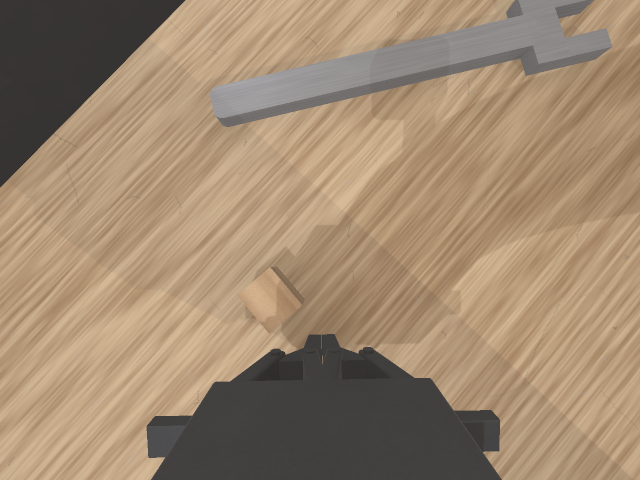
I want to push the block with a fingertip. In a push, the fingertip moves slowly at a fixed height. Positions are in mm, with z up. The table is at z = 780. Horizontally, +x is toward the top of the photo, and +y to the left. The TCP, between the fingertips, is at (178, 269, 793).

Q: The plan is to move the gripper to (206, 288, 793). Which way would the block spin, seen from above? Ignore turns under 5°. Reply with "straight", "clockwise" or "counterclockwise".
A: counterclockwise

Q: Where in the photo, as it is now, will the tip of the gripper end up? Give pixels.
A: (287, 297)

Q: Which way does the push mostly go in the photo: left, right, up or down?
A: up
